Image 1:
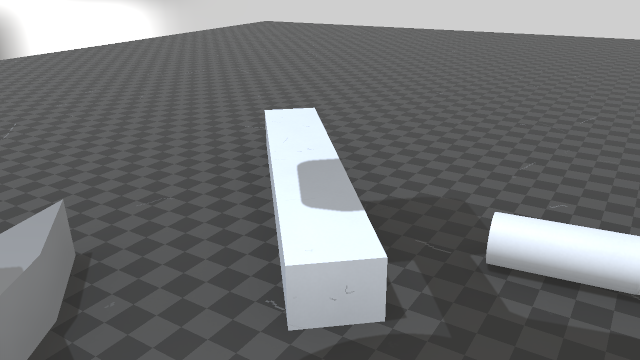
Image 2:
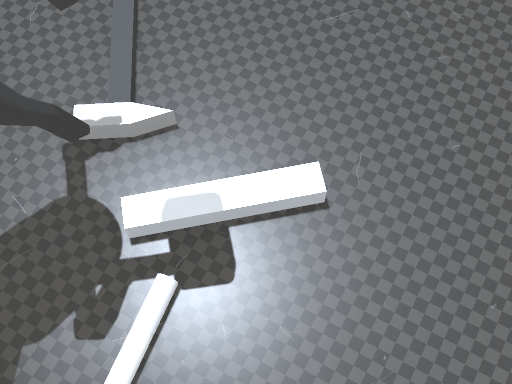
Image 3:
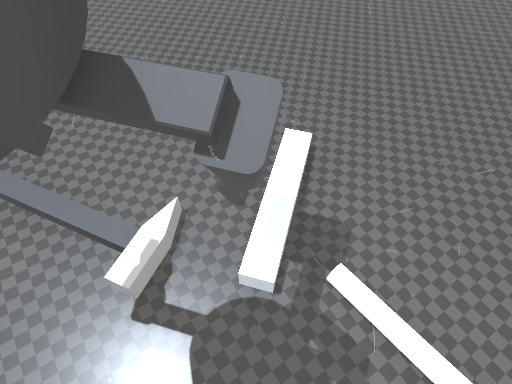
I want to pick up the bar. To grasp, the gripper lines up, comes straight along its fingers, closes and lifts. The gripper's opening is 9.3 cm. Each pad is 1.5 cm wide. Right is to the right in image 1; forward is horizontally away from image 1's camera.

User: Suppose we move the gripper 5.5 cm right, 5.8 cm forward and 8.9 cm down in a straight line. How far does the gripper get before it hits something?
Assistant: All the way
